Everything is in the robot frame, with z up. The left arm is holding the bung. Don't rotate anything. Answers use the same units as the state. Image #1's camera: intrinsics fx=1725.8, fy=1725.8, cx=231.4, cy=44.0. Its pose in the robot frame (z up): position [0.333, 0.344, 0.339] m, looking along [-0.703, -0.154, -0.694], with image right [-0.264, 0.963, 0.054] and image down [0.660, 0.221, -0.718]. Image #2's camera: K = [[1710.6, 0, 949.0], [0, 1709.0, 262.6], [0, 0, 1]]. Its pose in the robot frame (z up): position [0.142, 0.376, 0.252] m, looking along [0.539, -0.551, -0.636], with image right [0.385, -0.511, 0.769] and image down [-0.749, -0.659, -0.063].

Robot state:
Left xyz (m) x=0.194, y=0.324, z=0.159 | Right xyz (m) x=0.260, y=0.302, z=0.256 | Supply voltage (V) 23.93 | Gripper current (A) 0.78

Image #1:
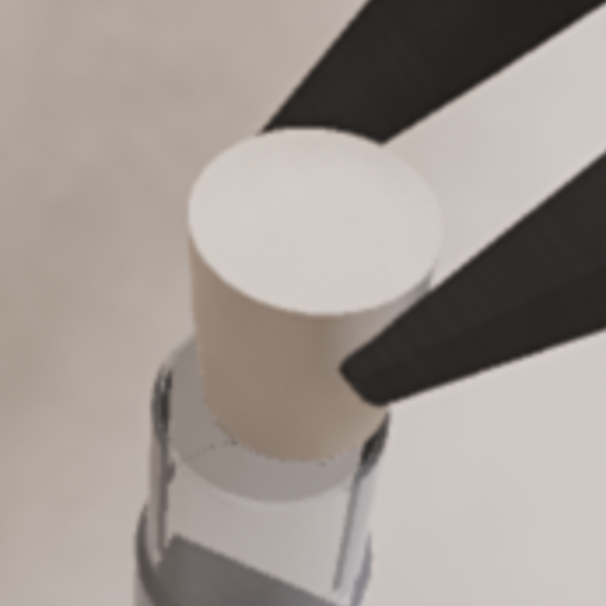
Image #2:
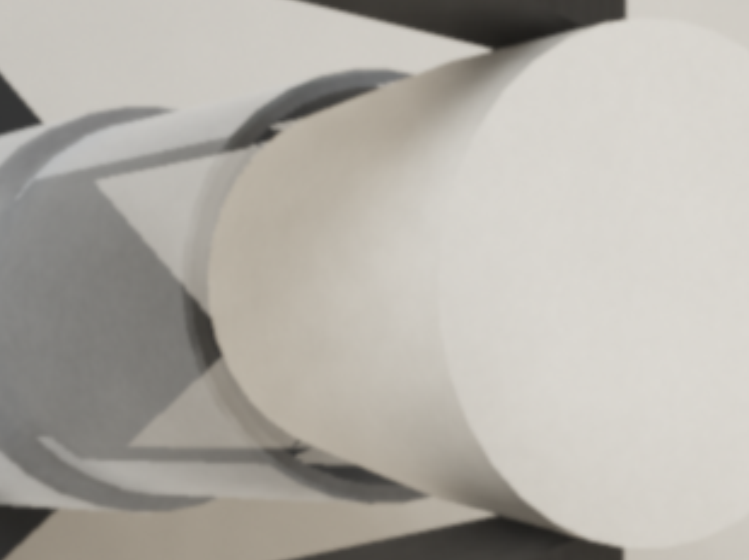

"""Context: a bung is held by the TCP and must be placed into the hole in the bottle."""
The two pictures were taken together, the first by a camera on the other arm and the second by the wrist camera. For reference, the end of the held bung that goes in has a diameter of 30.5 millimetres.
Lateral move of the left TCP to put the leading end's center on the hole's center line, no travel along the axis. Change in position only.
x=0.002, y=-0.003, z=0.000
